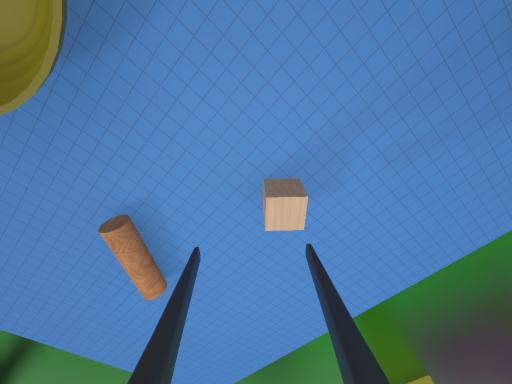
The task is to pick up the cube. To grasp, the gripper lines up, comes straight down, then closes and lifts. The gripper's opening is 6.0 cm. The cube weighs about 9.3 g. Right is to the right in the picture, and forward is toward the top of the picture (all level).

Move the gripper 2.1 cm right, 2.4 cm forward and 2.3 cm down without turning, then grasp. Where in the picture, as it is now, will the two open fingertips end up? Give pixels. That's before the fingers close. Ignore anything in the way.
[237, 194] and [336, 191]

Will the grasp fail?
No

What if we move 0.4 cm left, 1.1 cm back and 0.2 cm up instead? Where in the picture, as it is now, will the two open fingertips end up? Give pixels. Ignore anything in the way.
[193, 269] and [297, 265]

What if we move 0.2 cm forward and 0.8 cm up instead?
[196, 260] and [309, 256]

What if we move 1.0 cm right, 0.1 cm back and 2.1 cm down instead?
[220, 229] and [313, 226]

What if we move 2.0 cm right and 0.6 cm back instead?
[235, 258] and [338, 255]

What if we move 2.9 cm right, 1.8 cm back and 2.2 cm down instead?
[251, 247] and [337, 244]

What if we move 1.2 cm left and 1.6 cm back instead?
[183, 272] and [283, 268]
